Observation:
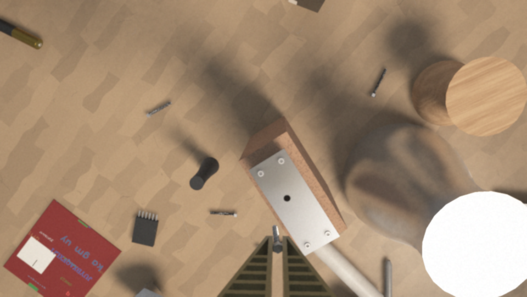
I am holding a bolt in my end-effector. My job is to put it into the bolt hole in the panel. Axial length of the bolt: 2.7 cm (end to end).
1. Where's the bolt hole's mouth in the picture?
[287, 198]
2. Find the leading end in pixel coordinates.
[274, 227]
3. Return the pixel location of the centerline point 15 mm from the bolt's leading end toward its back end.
[276, 238]
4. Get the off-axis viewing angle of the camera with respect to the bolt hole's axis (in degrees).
18.1
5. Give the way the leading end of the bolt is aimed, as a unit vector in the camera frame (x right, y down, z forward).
[-0.02, -0.18, 0.98]
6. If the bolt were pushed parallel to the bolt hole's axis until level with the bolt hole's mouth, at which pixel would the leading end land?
[275, 208]
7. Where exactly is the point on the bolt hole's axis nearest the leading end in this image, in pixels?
[288, 215]
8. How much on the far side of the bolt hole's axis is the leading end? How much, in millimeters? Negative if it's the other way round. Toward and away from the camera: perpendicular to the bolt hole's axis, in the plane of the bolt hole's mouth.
7
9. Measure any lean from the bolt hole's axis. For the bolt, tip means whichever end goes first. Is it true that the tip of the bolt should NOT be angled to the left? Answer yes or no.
yes
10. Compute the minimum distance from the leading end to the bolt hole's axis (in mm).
10
